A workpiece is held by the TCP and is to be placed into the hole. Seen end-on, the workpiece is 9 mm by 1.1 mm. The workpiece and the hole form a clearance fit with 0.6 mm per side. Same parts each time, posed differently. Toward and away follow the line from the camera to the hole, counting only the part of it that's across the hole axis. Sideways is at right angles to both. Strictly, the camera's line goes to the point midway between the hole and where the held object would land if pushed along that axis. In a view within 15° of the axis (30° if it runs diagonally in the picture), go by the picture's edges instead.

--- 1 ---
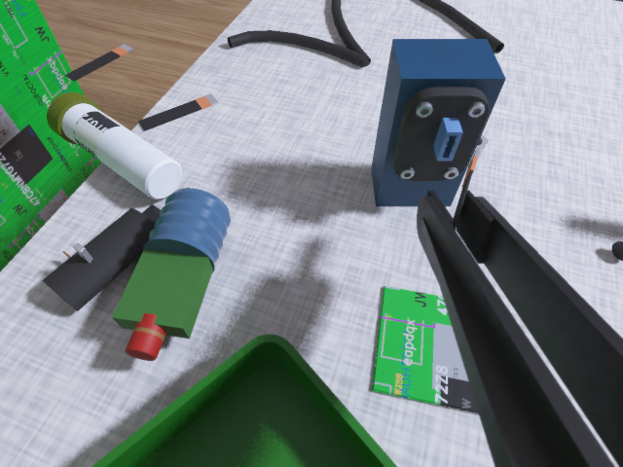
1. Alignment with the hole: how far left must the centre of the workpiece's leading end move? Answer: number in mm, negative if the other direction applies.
7
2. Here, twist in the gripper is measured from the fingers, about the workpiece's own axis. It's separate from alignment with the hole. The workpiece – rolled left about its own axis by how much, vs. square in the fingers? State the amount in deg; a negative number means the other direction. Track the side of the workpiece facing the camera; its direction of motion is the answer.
1
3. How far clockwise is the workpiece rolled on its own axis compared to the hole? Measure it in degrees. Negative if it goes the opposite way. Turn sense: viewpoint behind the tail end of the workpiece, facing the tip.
0
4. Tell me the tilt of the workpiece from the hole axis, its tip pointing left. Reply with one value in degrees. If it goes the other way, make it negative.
-23
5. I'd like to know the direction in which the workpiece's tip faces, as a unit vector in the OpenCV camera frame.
[0.40, -0.78, 0.48]

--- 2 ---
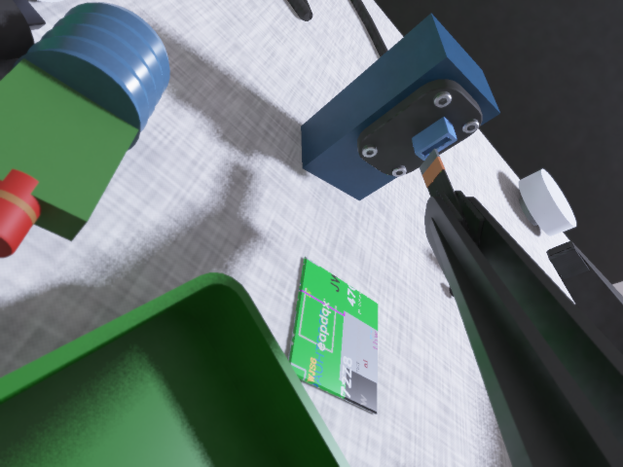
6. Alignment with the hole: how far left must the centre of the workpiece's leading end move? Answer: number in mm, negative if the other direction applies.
-3
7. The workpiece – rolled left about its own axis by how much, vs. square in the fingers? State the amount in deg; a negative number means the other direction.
-22
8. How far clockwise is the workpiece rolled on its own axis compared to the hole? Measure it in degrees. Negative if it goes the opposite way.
-20
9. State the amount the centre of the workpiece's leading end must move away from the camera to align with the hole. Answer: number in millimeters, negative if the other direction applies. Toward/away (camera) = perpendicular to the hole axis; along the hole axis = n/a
-2
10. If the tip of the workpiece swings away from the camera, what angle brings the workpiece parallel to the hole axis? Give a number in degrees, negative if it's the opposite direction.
-5
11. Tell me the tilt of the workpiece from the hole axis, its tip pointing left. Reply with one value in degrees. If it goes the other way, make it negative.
5
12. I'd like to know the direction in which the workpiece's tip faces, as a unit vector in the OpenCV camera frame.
[-0.08, -0.76, 0.64]

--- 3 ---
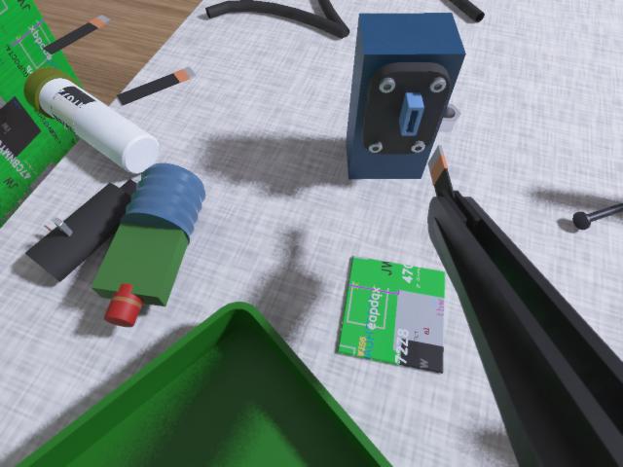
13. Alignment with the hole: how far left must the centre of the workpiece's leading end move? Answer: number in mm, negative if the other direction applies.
5
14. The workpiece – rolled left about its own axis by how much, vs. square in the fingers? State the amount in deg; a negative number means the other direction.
-9
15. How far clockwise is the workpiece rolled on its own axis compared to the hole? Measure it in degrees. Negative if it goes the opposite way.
9
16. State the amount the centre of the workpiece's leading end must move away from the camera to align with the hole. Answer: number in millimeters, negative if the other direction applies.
-2
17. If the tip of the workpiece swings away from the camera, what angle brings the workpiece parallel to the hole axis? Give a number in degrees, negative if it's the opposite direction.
-1
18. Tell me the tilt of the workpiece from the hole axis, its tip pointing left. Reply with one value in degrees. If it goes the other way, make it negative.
1
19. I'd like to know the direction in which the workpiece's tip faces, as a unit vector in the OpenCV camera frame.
[-0.02, -0.83, 0.56]
